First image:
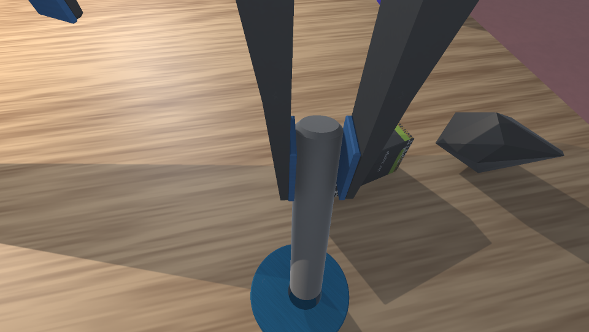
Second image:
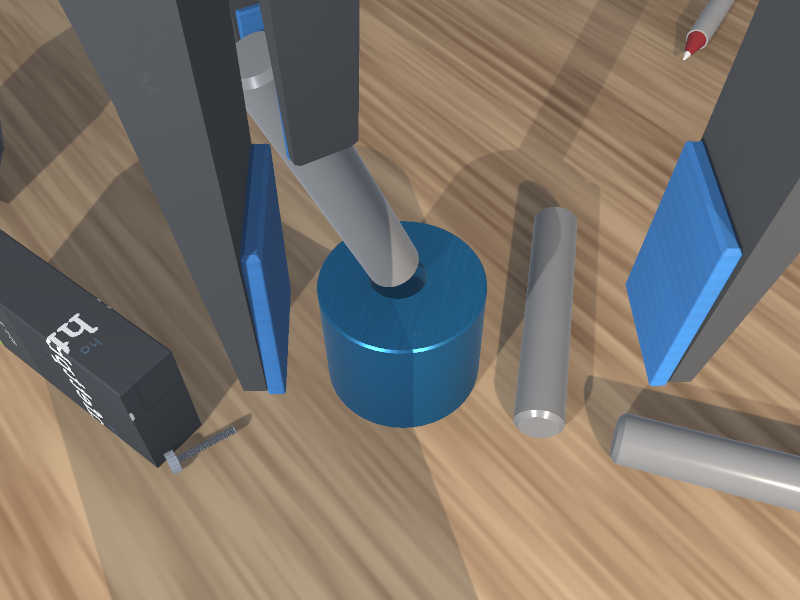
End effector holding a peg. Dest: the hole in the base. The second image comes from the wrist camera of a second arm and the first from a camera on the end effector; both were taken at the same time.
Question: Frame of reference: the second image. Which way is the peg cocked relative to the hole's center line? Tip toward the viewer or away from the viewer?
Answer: Away
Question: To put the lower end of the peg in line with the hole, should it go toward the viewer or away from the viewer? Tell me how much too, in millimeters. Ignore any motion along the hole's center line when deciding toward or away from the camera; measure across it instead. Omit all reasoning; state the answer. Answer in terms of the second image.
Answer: 0.4 mm away
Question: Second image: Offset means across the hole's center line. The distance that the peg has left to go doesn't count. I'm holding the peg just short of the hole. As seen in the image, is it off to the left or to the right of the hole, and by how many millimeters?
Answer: To the left, 0.8 mm
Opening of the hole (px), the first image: [305, 291]
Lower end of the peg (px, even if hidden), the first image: [305, 286]
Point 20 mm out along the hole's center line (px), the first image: [307, 281]
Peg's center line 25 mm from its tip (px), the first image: [308, 254]
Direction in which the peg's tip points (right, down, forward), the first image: [-0.03, 0.82, 0.57]
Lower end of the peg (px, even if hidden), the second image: [394, 265]
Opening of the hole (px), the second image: [397, 275]
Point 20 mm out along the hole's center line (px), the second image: [396, 231]
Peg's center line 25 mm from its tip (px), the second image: [365, 221]
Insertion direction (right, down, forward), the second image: [0.01, 0.62, 0.79]
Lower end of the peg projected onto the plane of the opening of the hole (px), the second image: [395, 277]
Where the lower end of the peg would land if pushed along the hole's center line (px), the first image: [305, 289]
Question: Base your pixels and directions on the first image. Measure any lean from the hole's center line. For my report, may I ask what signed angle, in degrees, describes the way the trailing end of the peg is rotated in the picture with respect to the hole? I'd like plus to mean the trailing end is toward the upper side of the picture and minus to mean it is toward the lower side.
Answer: +20°
